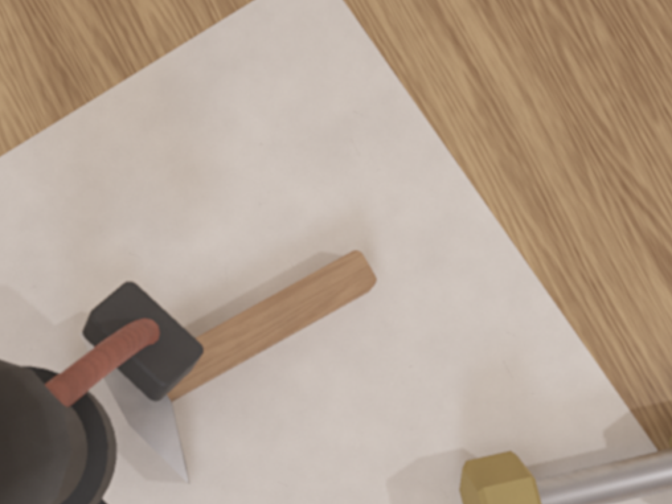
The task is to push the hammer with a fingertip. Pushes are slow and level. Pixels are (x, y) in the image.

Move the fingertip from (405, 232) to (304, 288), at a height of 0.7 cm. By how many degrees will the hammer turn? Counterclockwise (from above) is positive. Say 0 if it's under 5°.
0
